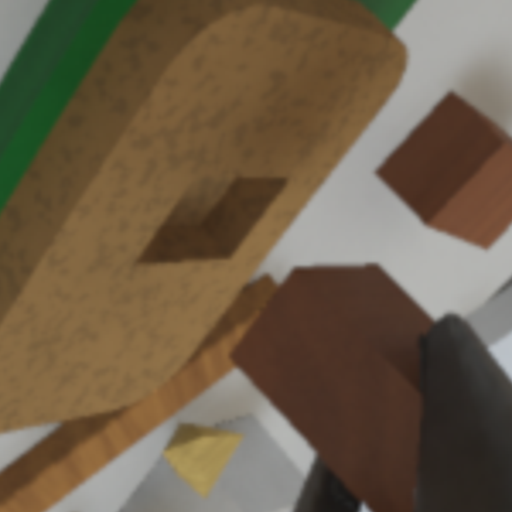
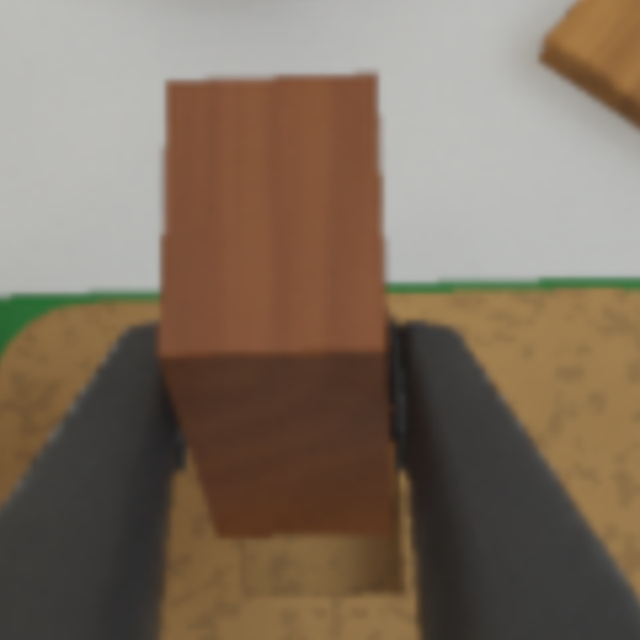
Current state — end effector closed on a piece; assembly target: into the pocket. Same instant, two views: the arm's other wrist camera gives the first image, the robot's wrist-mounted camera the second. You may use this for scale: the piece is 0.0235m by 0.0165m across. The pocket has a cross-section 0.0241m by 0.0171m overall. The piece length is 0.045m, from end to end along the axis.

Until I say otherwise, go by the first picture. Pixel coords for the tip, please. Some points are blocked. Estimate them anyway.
x=305, y=307
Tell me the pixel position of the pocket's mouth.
x=214, y=220
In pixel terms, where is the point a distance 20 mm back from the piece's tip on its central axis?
x=400, y=405
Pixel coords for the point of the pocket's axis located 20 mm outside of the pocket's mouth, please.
x=298, y=314
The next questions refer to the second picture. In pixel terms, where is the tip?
x=304, y=421
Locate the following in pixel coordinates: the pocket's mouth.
x=321, y=488
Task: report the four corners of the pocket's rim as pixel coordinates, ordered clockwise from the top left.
x=239, y=385, x=396, y=381, x=405, y=594, x=242, y=598
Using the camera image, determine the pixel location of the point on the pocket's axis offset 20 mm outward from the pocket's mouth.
x=320, y=421
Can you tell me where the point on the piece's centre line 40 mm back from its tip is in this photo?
x=275, y=237
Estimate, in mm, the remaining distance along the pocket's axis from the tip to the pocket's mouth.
20 mm
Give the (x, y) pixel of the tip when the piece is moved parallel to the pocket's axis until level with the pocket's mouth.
x=306, y=488
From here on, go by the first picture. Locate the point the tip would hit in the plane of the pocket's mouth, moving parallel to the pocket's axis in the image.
x=220, y=212
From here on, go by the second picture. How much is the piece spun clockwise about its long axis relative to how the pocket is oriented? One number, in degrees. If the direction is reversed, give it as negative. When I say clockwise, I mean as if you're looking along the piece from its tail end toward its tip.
+1
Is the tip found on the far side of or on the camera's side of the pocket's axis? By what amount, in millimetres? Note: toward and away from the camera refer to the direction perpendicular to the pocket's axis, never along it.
0 mm
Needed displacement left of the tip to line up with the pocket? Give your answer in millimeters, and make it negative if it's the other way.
-2
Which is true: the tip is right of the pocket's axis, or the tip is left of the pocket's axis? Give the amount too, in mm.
Left, 2 mm
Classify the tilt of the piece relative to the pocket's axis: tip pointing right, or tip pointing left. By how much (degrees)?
Right, 3 degrees
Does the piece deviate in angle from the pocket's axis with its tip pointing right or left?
Right
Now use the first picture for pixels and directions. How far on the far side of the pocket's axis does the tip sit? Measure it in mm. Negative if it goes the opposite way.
-1
